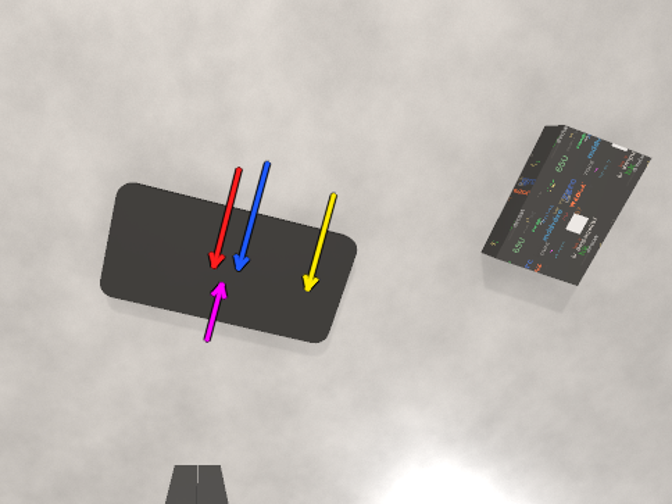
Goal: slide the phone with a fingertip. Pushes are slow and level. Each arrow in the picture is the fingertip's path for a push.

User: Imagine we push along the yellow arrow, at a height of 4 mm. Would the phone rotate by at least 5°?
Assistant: Yes.
